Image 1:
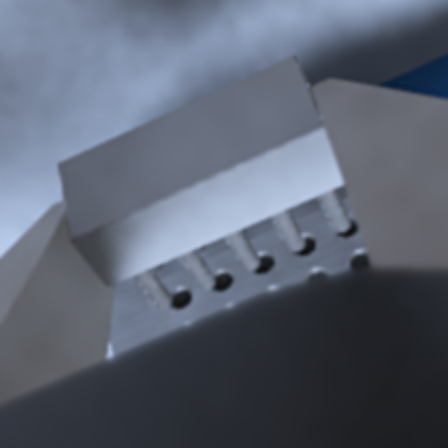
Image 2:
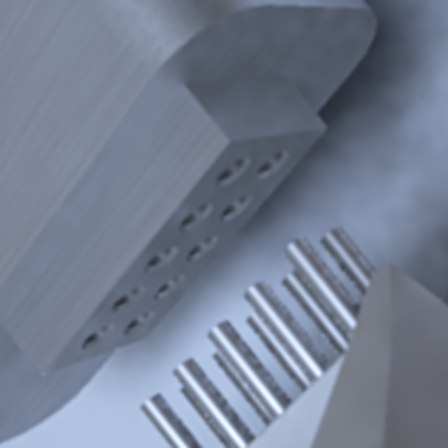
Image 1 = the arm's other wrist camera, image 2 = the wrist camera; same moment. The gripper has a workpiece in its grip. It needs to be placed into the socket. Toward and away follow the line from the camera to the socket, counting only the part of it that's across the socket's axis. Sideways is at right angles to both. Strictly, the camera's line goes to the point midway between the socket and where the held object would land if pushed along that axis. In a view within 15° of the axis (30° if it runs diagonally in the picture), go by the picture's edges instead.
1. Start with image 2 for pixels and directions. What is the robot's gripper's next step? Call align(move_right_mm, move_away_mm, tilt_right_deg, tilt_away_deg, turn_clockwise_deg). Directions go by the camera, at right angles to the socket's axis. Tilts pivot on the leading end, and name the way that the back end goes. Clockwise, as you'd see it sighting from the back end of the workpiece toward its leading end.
align(-0.2, 0.0, 0, 0, 0)
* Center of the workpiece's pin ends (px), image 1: [245, 244]
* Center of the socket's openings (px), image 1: [268, 280]
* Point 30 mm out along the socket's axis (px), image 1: [203, 176]
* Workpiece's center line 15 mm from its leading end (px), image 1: [212, 192]
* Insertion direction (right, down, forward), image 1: [0.40, 0.60, 0.69]
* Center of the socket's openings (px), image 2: [182, 254]
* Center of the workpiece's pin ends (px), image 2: [237, 320]
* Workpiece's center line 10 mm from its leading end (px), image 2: [286, 383]
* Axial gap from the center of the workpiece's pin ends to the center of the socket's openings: 10.9 mm
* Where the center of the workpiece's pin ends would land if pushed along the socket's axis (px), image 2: [183, 253]
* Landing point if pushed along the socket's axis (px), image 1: [267, 279]
